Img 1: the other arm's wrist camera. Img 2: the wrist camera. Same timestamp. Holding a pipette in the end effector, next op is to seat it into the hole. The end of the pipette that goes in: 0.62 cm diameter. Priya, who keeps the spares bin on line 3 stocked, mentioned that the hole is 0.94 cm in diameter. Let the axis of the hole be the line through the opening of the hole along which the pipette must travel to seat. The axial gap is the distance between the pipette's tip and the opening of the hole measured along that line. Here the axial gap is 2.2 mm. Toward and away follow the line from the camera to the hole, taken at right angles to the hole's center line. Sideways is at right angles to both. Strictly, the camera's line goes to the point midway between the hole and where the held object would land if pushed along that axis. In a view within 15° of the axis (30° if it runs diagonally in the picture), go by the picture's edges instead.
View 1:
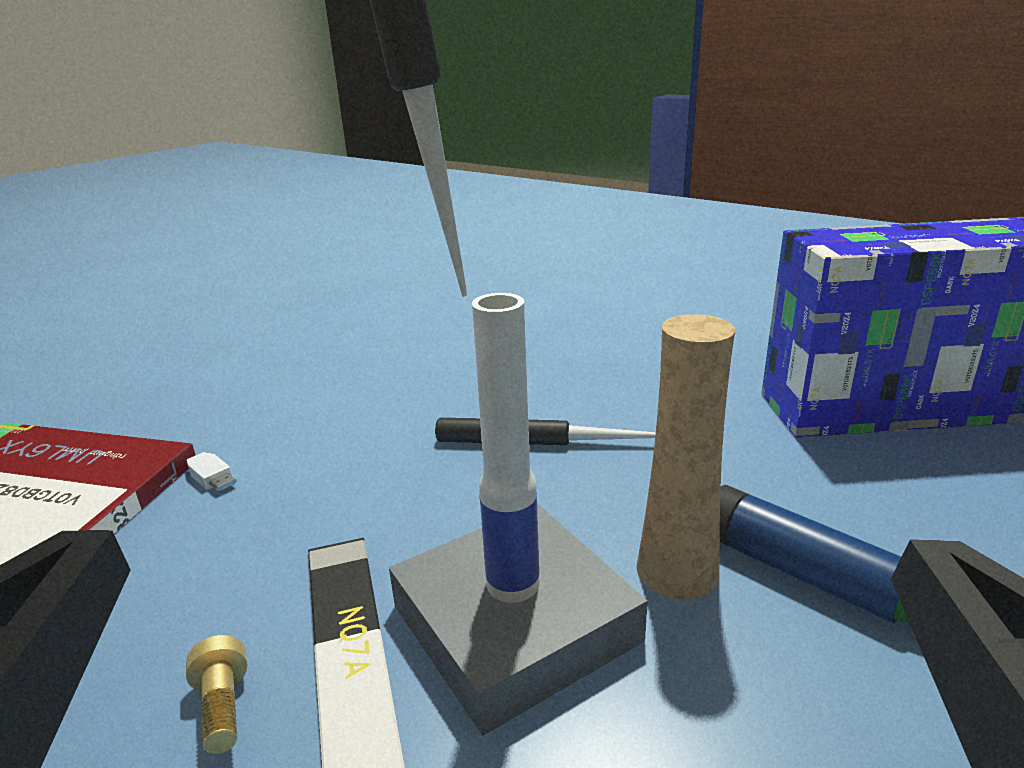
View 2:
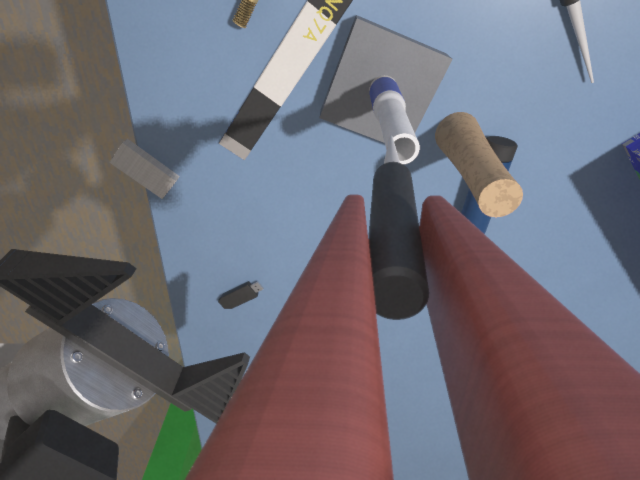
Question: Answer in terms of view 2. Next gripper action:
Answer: Tilt the pipette's rear end 3° right and 7° to the far side, pivoting on its tip. Shift the pipette 2.9 mm right and 7.0 mm to the far side. Then slide it straight in.
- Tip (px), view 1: (464, 295)
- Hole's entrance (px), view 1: (498, 302)
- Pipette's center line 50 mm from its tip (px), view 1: (411, 61)
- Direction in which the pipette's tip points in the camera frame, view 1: [0.18, 0.86, 0.47]
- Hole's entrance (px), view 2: (403, 149)
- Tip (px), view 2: (390, 137)
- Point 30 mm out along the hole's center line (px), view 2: (414, 184)
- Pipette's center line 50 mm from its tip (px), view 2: (392, 185)
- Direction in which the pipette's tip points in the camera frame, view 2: [0.14, -0.46, 0.88]
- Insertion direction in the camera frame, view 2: [0.04, -0.55, 0.83]
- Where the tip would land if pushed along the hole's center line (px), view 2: (390, 135)
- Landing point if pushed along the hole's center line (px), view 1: (465, 304)
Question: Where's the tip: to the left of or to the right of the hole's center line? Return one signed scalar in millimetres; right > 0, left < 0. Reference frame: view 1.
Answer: -7.6
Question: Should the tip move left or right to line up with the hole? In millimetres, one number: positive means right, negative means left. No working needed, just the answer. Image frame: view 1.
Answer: 7.6
